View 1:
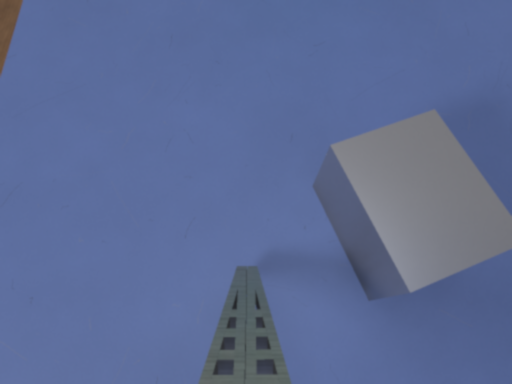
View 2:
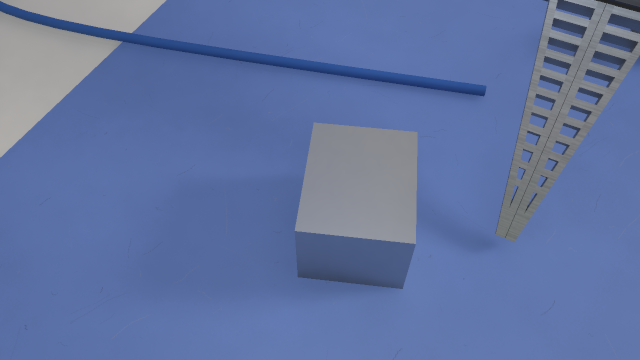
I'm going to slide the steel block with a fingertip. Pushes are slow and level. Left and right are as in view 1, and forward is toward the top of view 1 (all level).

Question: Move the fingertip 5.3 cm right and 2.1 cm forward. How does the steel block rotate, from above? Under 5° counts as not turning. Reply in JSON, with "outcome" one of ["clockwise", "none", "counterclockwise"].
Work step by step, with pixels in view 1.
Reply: The push goes from [247, 272] to [362, 226].
In view 1, it goes mostly right.
The center of mass is at [400, 208]. Projected to the push's height, it's at [387, 218].
The push's line passes through the center of mass.
Pushing right, through the center of mass, slides it with almost no turn.
Answer: {"outcome": "none"}
